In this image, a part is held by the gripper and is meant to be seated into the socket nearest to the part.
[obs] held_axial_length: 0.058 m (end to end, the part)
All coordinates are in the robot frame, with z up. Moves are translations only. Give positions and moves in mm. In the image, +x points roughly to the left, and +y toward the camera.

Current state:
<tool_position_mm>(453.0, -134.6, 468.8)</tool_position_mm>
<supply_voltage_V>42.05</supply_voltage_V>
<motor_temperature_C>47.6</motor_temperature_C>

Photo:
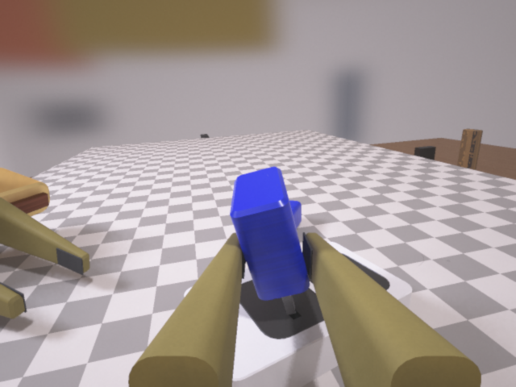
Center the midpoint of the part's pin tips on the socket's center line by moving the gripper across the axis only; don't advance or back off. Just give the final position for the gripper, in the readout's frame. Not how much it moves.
(457.4, -131.8, 468.8)
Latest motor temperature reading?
47.6 C
